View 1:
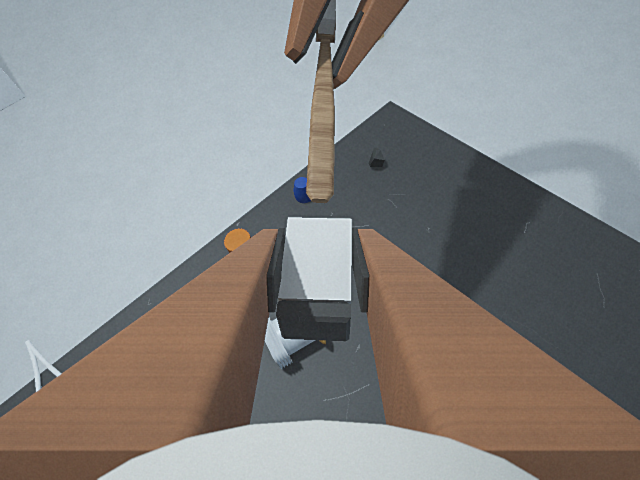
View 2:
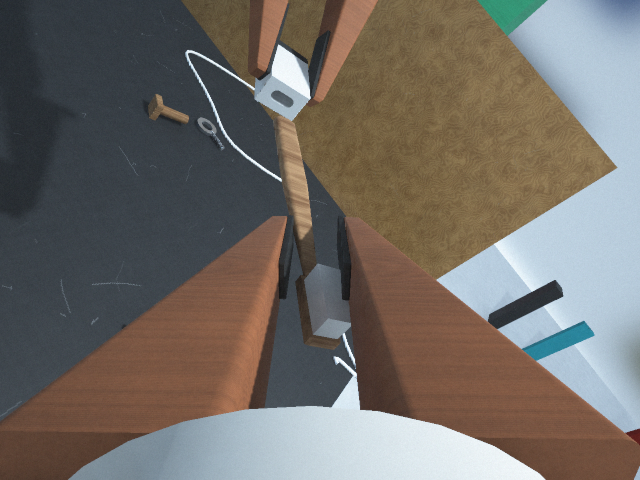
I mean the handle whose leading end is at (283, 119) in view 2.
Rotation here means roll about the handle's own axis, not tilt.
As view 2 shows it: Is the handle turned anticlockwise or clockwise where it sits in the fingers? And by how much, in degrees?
30° clockwise
